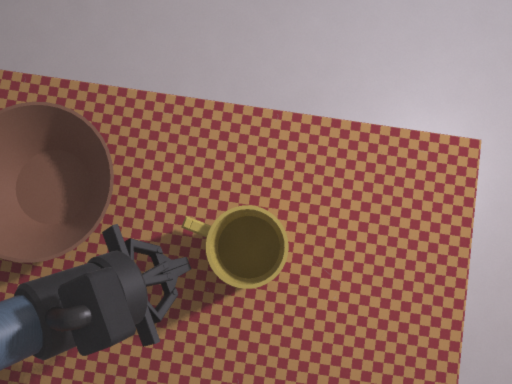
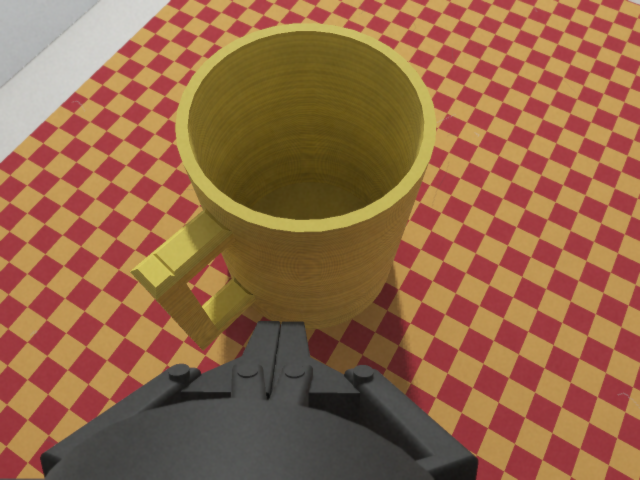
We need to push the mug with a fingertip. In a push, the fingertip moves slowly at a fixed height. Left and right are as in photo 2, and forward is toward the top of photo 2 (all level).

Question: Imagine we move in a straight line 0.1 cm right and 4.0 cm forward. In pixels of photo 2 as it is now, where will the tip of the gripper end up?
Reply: [290, 210]

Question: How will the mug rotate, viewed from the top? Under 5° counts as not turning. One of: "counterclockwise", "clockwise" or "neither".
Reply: neither
